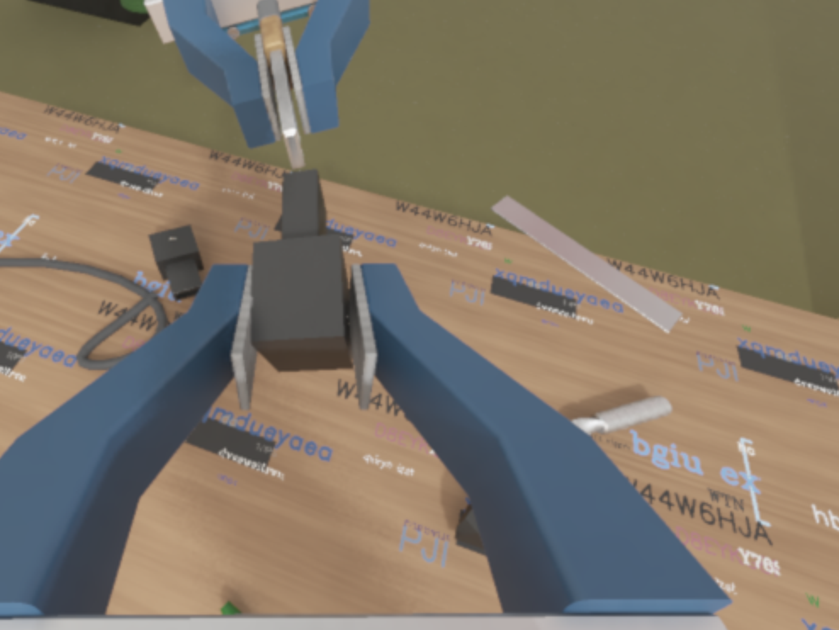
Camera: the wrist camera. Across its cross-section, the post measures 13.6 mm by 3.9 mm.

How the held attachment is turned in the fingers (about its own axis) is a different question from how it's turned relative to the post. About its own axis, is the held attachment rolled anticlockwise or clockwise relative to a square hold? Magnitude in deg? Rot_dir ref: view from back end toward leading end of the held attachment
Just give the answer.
anticlockwise, 10°

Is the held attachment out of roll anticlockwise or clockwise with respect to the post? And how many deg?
0°

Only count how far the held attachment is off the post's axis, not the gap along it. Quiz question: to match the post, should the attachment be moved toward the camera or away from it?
Toward it

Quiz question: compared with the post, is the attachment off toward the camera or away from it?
Away from it

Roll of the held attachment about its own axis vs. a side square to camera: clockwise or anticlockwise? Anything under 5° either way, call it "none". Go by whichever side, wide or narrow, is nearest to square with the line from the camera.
anticlockwise

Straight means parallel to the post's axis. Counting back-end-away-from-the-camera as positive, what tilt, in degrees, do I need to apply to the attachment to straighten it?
-5 degrees

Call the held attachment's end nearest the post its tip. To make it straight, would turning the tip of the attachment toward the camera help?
No

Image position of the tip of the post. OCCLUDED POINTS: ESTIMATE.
(294, 152)

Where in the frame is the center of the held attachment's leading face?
(306, 193)

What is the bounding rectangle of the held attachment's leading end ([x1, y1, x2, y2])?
[282, 167, 326, 215]

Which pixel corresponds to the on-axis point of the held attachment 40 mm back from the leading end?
(306, 332)

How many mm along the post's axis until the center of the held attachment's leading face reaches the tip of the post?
12.7 mm

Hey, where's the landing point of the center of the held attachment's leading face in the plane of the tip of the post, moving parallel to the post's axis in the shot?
(299, 160)

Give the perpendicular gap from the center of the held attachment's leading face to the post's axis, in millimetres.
3.4 mm

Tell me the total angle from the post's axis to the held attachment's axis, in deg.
10°
